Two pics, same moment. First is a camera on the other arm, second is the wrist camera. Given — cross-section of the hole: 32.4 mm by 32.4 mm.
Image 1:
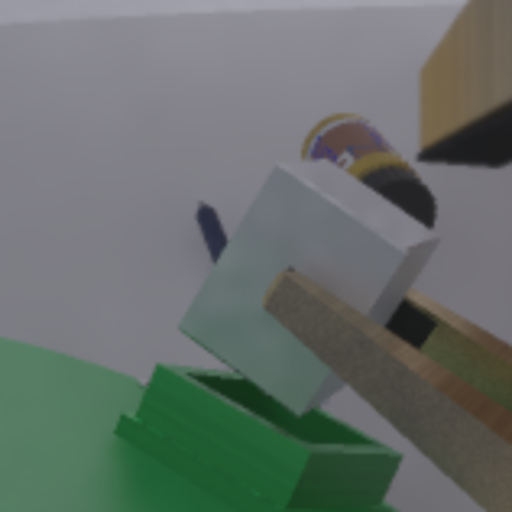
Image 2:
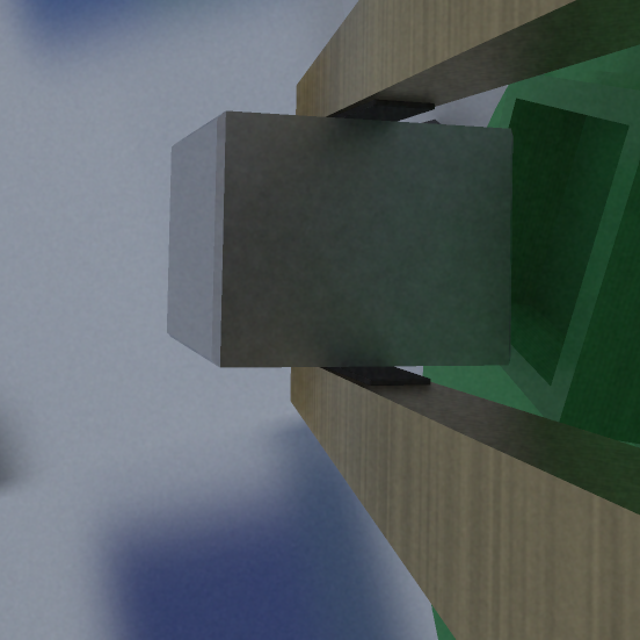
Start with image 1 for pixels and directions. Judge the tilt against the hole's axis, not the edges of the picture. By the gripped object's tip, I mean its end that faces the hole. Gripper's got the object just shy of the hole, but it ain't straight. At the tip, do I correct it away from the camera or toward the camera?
Toward
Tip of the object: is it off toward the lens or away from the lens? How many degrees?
Away from the lens, 10°
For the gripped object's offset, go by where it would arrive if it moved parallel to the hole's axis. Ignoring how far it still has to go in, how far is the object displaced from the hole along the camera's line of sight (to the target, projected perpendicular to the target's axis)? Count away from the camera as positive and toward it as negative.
-2 mm
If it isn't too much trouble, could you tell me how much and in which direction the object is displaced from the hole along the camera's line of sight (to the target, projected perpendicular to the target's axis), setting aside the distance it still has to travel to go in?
2 mm toward the camera
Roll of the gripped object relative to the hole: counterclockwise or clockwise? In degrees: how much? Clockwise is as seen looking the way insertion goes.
Counterclockwise, 17 degrees
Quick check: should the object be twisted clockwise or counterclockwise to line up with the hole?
clockwise
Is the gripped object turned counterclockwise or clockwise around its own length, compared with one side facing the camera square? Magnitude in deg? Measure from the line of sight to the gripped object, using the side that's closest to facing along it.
Clockwise, 11 degrees
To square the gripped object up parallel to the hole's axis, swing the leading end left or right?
Right
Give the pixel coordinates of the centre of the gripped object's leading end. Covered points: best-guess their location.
(262, 361)
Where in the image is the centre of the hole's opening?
(283, 410)
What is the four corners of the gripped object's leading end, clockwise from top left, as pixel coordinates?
(180, 331), (231, 312), (337, 389), (295, 416)
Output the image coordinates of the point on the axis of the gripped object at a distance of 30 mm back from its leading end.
(339, 240)
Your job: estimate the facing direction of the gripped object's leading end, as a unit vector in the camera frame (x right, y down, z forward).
[-0.50, 0.80, 0.34]
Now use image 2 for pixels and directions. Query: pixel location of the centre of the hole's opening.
(531, 226)
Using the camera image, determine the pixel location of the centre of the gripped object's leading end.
(451, 246)
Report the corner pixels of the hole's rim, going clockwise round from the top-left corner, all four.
(516, 98), (629, 125), (550, 386), (464, 295)
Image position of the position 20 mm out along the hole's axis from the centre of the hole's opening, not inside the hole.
(388, 204)
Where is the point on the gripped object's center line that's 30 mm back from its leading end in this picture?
(255, 240)
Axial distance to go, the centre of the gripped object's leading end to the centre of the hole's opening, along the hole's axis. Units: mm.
8 mm
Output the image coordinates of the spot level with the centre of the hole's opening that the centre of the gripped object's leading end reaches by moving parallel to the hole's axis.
(504, 254)
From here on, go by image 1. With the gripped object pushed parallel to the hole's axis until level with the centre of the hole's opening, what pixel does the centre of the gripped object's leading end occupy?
(247, 396)
